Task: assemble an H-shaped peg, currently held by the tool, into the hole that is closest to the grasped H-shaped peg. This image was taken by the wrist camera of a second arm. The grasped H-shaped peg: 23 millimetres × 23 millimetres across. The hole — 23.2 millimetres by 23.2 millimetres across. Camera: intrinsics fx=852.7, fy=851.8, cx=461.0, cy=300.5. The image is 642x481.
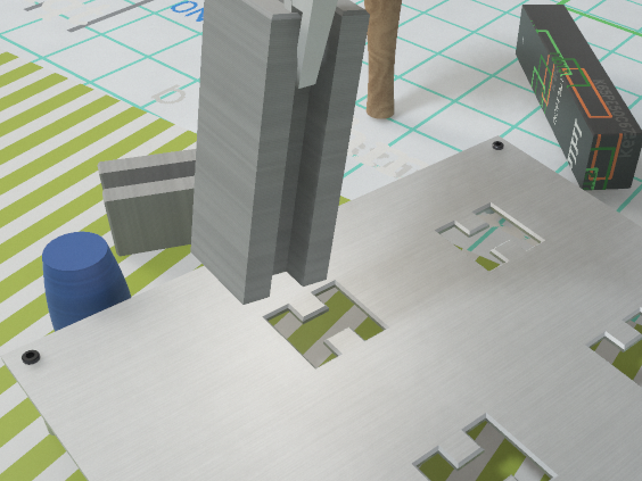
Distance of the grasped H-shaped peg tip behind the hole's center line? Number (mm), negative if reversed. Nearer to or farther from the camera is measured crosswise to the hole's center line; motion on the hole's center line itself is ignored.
-9

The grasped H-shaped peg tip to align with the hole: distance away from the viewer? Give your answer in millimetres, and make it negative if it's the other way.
9

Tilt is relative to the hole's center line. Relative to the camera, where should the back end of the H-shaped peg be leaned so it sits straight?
Toward the camera

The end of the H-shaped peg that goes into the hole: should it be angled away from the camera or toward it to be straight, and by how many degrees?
Away from the camera, 6.4°

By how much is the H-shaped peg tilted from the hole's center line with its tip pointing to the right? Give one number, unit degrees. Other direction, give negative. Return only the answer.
-9.3

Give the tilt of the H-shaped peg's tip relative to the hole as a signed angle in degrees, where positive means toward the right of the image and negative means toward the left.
-9.3°

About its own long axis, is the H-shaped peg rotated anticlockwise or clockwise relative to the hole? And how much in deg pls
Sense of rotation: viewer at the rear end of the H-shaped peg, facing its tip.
Clockwise, 0.6°

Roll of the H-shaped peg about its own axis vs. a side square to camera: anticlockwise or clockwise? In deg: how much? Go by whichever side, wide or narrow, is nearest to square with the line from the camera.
Anticlockwise, 36.0°

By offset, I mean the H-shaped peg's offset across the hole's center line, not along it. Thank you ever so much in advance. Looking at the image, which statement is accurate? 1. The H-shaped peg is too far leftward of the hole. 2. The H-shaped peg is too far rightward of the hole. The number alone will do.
1

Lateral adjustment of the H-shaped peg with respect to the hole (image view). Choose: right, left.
Right
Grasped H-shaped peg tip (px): [258, 268]
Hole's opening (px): [326, 322]
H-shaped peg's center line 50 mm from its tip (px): [280, 71]
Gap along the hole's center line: 29 mm
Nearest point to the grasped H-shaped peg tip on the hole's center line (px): [323, 241]
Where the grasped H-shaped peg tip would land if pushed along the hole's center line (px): [267, 350]
